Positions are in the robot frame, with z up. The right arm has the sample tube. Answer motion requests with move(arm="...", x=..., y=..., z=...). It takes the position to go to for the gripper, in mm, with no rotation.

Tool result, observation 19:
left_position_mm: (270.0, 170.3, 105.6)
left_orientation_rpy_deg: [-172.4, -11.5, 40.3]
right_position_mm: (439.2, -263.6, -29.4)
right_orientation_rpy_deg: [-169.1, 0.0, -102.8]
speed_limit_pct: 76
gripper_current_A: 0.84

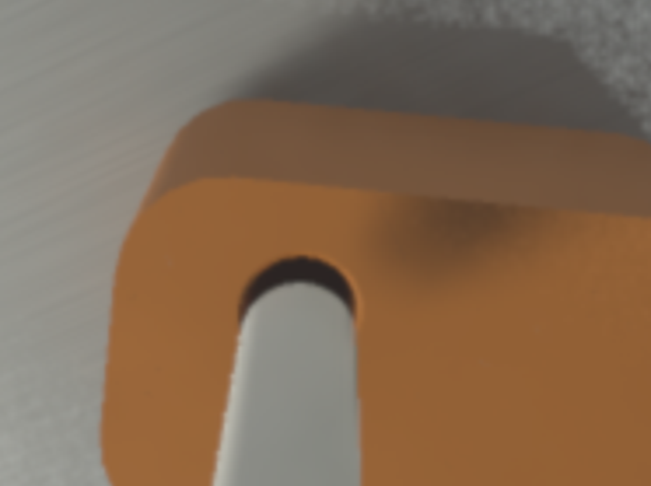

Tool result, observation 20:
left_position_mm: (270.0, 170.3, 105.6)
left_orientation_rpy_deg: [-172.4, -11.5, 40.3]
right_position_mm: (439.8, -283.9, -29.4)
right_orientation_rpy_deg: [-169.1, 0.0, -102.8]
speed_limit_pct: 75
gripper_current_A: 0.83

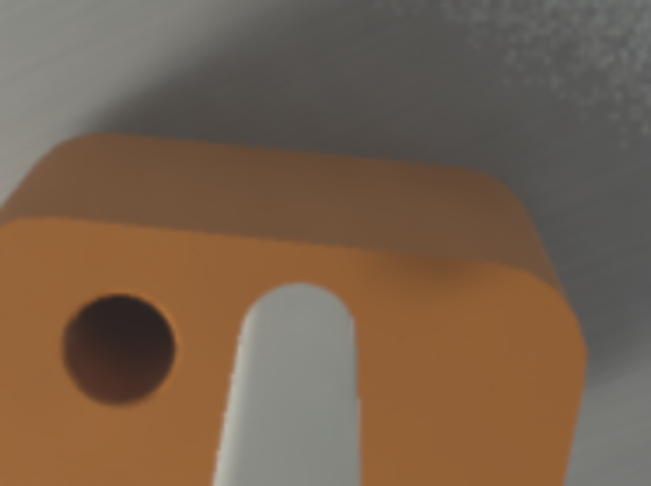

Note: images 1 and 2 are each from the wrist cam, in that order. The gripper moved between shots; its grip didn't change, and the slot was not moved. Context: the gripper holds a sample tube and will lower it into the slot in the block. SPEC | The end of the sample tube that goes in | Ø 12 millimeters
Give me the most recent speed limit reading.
75%

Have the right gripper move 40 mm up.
move(arm="right", x=439.8, y=-283.9, z=10.6)
